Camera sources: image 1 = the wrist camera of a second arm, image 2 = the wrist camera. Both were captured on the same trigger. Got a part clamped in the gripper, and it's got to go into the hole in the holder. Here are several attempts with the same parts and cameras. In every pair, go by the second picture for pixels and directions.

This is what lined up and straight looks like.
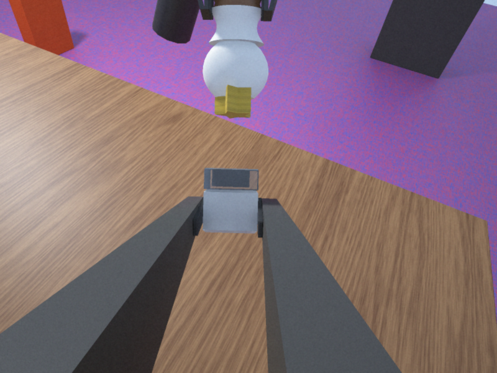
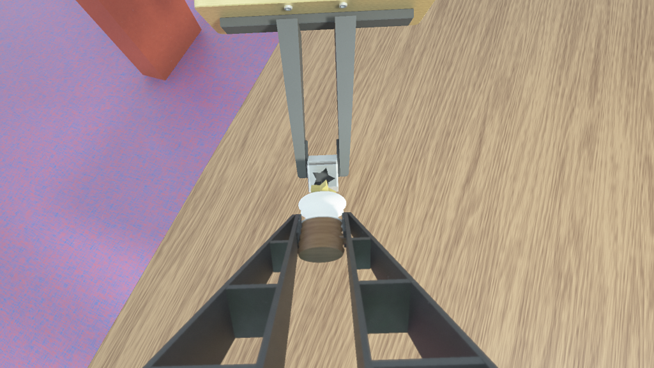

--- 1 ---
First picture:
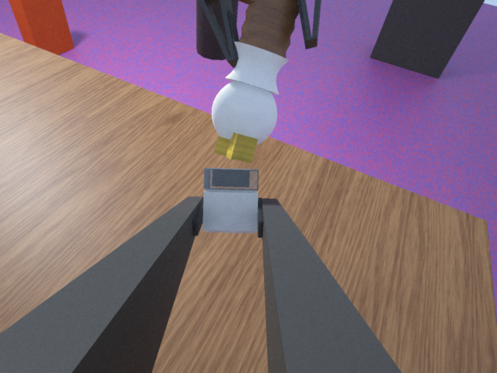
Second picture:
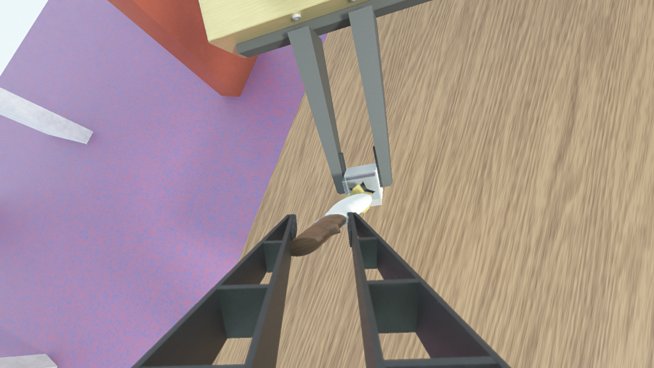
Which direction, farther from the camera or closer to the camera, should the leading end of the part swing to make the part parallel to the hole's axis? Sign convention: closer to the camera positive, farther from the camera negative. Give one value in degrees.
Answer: 4
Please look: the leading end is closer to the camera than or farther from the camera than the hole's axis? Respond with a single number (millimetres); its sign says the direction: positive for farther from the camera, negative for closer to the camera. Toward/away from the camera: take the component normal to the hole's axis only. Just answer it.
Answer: 0
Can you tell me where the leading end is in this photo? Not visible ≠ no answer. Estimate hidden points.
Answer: (361, 197)
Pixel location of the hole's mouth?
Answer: (361, 193)
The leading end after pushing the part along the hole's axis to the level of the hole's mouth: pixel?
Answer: (361, 193)
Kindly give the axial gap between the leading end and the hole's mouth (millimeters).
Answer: 5 mm

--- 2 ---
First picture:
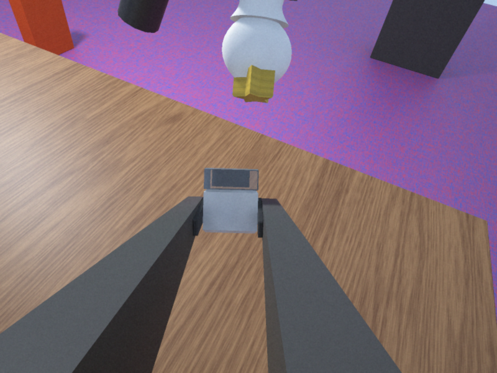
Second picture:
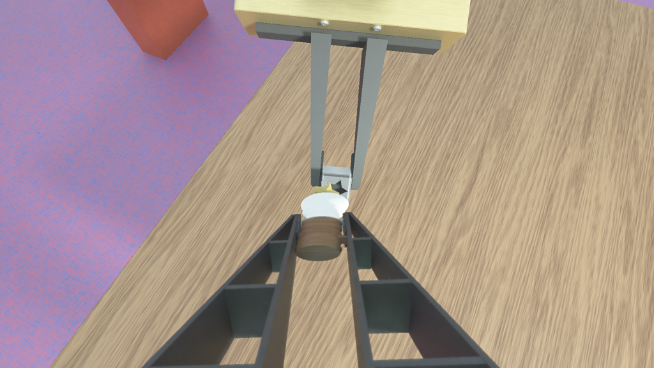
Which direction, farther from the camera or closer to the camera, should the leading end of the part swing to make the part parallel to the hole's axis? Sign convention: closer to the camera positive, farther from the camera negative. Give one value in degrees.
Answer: 2
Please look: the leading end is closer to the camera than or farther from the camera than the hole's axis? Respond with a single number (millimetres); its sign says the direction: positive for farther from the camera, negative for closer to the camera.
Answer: -9
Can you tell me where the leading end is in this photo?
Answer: (326, 192)
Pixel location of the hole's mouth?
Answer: (335, 190)
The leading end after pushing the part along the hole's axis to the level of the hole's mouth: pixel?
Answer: (326, 178)
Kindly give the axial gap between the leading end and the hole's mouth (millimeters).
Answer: 26 mm
